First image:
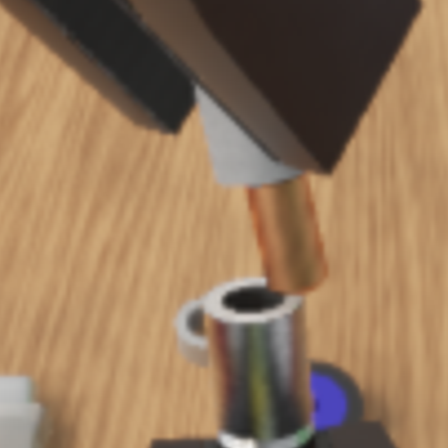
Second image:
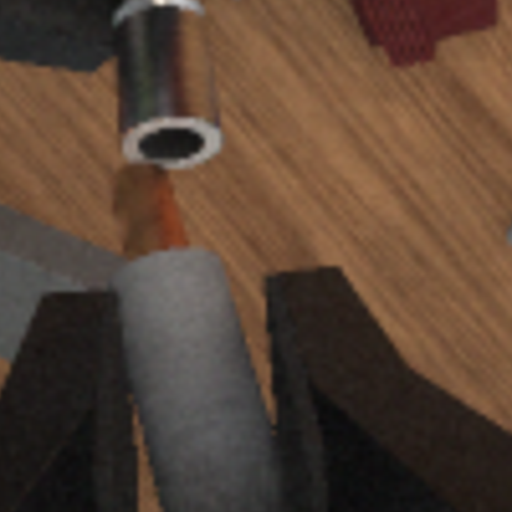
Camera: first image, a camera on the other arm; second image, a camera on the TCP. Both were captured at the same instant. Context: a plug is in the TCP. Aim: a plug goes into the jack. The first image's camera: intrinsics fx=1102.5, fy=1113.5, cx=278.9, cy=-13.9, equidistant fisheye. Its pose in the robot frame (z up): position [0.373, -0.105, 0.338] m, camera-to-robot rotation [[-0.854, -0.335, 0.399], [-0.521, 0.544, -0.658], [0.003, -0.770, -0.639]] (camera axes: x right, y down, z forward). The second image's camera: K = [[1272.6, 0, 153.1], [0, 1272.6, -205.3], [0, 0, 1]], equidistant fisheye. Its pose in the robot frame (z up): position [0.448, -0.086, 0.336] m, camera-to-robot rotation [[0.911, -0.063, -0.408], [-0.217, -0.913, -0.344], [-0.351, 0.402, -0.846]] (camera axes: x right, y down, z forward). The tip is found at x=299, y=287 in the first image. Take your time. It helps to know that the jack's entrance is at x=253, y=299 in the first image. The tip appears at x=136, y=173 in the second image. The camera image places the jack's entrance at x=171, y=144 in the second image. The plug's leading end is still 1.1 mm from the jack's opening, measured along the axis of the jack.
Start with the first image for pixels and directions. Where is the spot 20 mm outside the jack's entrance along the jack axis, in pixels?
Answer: x=234, y=77

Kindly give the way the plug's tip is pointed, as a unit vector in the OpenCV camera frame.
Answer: [0.21, 0.97, 0.09]

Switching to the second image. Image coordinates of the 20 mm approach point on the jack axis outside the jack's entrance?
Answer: x=191, y=355

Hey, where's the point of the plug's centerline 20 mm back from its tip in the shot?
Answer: x=190, y=373

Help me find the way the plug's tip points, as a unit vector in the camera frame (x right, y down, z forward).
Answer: [-0.22, -0.63, 0.75]

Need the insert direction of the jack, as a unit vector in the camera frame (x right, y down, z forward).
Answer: [-0.07, -0.68, 0.73]

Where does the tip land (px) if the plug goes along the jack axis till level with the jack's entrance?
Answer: x=135, y=162

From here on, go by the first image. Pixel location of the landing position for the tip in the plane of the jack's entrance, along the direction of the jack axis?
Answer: x=300, y=299

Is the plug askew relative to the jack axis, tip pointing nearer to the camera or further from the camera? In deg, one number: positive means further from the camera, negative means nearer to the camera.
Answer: -5

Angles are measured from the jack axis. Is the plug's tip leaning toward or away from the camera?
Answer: It's leaning toward the camera.

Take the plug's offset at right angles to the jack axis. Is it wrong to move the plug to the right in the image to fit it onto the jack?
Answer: Yes

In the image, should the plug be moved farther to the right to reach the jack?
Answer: No

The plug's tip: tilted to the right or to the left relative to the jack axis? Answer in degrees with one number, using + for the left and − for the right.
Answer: -8

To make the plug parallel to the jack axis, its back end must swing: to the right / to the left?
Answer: right

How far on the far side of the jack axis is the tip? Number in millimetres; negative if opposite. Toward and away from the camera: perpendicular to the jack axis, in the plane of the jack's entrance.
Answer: -1

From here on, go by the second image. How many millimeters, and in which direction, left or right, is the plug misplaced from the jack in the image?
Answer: 3 mm, left

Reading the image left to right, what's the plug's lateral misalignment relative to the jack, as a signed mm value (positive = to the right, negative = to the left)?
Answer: -3 mm

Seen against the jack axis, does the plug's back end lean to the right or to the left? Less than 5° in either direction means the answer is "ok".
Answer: right

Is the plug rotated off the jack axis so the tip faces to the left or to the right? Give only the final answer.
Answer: left
